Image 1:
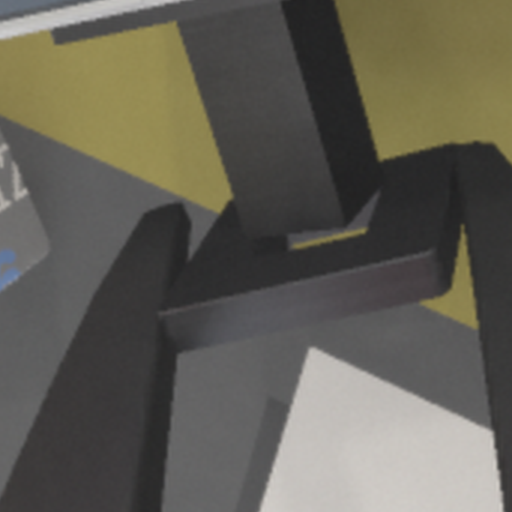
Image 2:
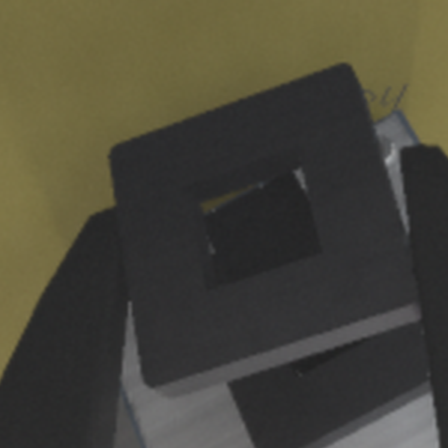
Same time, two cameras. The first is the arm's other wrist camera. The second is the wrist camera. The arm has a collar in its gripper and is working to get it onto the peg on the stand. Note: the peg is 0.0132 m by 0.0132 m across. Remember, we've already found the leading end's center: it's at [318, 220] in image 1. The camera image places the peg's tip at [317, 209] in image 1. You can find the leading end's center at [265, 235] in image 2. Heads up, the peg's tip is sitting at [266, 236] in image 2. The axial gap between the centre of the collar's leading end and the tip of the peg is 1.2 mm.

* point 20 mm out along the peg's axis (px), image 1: [361, 354]
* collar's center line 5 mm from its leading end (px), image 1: [331, 256]
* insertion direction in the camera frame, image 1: [-0.26, -0.92, -0.29]
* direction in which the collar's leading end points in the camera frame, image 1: [-0.31, -0.90, -0.30]
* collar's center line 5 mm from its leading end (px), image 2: [252, 218]
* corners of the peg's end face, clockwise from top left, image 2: [199, 218], [292, 169], [336, 254], [239, 306]
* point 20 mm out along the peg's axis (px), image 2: [216, 166]
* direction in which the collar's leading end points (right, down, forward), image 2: [0.29, 0.45, 0.85]
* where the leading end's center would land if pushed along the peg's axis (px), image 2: [268, 238]
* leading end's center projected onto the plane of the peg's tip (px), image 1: [315, 211]

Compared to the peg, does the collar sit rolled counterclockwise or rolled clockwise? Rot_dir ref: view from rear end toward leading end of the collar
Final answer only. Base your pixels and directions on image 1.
clockwise

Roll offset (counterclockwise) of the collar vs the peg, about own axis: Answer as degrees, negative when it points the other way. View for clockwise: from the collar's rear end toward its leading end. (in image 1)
-12

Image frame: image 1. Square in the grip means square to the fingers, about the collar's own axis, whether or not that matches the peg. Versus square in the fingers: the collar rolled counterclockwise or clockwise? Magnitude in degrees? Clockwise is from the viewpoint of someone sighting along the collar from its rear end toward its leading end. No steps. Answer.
6° counterclockwise

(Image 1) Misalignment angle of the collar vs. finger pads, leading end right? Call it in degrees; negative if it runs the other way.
-5

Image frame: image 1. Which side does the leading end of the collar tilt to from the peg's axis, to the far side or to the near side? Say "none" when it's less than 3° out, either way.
none
